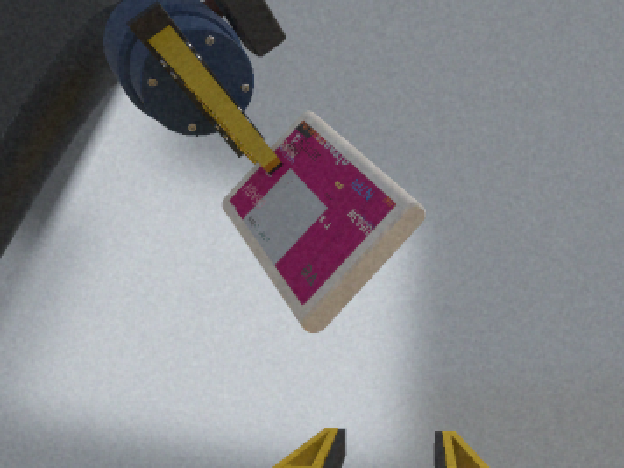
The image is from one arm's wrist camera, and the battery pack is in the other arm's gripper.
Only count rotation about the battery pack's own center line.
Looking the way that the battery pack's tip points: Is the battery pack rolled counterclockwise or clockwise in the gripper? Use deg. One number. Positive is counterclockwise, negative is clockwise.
-11
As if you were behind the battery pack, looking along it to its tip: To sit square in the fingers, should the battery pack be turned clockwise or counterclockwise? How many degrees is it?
Counterclockwise, 11°
